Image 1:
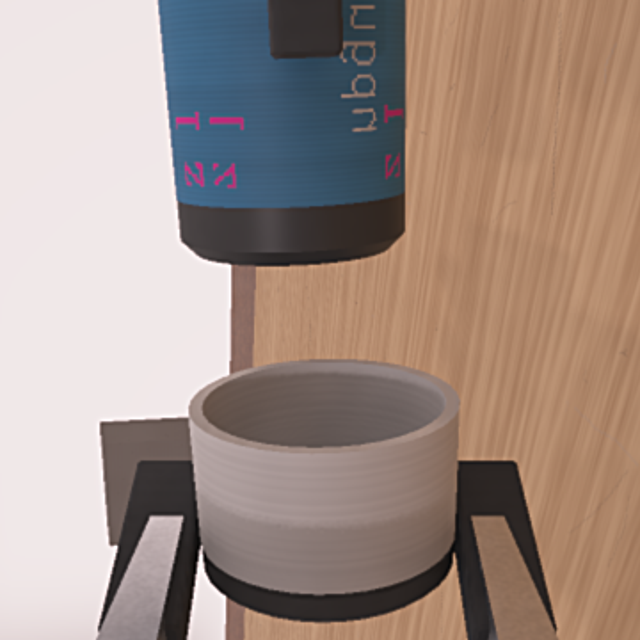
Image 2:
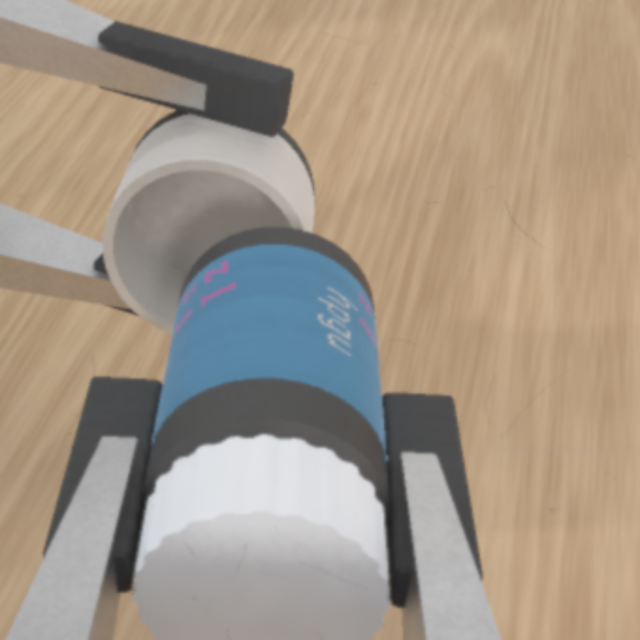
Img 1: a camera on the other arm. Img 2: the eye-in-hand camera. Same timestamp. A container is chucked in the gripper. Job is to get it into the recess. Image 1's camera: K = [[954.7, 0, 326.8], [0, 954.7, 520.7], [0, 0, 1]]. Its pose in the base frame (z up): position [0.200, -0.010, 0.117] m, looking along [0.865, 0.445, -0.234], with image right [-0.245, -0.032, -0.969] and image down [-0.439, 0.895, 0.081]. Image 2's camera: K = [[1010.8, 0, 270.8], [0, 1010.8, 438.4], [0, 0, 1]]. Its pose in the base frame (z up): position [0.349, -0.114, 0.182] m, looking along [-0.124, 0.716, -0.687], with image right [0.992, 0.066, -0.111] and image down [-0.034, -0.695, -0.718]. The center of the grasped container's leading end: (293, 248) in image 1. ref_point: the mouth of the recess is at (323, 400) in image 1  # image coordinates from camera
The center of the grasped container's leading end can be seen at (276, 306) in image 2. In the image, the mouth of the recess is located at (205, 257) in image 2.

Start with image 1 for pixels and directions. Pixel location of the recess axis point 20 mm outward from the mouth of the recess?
(319, 246)
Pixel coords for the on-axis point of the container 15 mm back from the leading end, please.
(288, 130)
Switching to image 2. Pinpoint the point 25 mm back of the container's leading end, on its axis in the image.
(271, 406)
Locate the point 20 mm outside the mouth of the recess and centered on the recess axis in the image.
(190, 322)
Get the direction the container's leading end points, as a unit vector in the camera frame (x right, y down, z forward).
[0.03, -0.65, 0.76]
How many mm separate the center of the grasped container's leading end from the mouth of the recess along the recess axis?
17.2 mm
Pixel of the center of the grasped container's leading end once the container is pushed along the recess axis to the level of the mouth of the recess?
(283, 250)
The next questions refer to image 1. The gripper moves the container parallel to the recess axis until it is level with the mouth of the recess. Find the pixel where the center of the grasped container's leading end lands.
(298, 369)
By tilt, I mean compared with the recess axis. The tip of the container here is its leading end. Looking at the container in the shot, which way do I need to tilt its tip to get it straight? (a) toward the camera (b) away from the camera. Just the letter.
b
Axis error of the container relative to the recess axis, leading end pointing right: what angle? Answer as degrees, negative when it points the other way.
0
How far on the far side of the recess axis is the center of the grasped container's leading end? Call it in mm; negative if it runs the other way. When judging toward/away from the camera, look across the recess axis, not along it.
+13.1
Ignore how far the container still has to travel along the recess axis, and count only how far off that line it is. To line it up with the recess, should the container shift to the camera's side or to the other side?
the camera's side
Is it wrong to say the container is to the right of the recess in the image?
Yes
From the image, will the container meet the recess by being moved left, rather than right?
No
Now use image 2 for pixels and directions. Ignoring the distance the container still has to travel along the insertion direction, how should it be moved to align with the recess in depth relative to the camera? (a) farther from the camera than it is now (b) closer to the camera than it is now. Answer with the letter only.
a
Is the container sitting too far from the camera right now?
No
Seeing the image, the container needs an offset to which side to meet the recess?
The left
